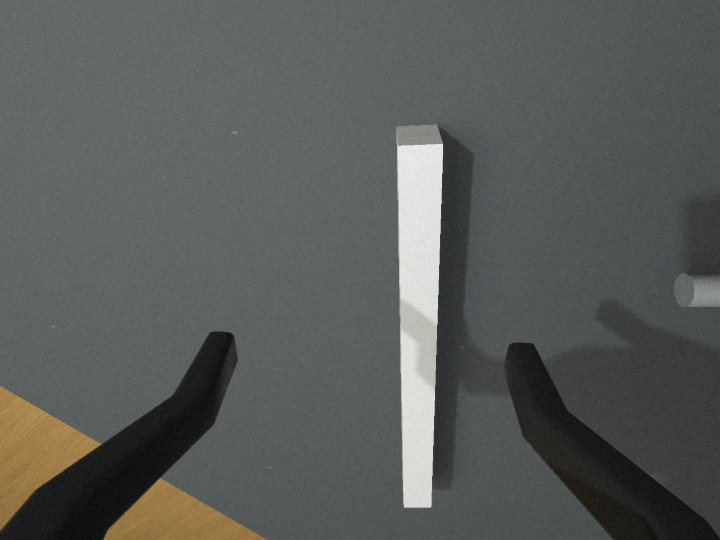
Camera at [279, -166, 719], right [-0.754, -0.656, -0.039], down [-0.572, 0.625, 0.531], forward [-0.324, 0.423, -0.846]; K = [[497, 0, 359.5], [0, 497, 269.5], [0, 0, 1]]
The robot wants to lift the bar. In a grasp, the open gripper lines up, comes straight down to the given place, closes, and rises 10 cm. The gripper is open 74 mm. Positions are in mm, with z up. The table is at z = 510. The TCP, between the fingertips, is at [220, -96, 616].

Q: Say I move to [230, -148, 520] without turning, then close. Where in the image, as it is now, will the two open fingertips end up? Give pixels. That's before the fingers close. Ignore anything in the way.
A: [350, 97] and [541, 101]

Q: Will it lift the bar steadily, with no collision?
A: No

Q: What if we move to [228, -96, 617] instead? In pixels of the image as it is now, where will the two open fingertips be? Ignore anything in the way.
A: [211, 335] and [487, 345]

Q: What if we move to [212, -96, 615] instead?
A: [260, 359] and [523, 369]

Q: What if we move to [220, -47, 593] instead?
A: [177, 382] and [384, 390]

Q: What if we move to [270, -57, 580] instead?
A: [76, 264] and [294, 271]
